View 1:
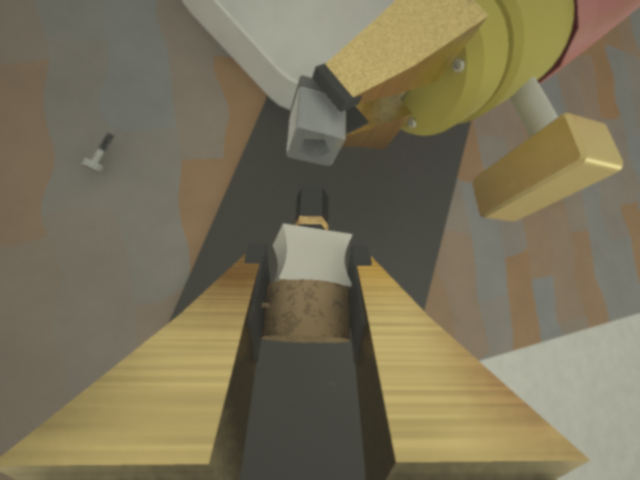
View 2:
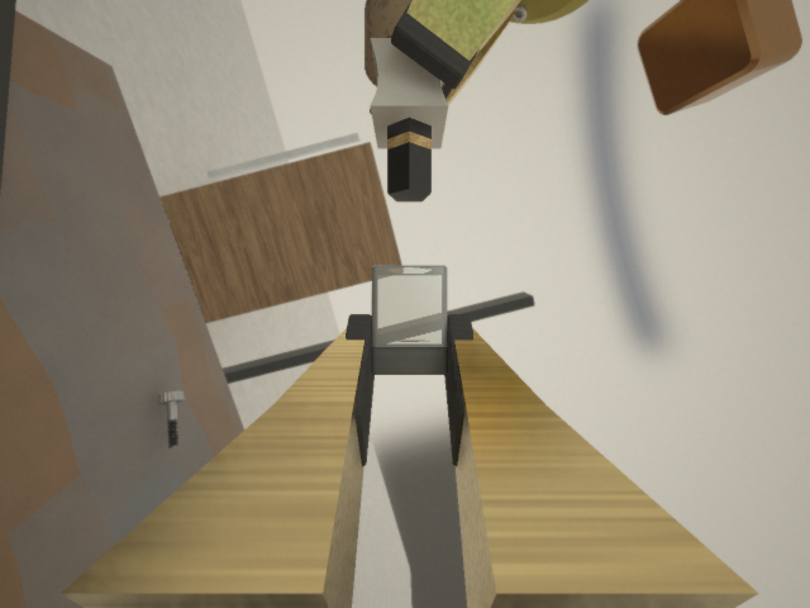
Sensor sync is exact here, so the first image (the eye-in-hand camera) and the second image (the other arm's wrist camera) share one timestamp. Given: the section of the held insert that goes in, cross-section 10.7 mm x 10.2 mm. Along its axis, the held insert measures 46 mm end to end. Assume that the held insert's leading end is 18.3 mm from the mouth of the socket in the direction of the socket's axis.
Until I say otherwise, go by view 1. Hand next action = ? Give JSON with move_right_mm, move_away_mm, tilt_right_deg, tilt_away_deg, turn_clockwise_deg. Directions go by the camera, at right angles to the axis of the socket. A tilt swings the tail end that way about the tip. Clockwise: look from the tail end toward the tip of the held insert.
{"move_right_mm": 0.0, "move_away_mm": -0.1, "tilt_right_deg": 0, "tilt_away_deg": 0, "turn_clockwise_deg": 0}
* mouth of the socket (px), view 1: [314, 148]
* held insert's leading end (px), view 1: [312, 193]
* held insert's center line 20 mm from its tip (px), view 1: [310, 249]
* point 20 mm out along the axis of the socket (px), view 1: [312, 197]
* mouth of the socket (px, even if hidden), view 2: [409, 270]
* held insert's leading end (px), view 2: [409, 196]
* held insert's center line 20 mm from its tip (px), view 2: [409, 117]
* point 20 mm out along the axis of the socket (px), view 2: [409, 189]
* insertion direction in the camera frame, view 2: [0.00, 1.00, -0.06]
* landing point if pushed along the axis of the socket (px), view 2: [409, 270]
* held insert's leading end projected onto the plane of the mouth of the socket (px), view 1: [314, 148]
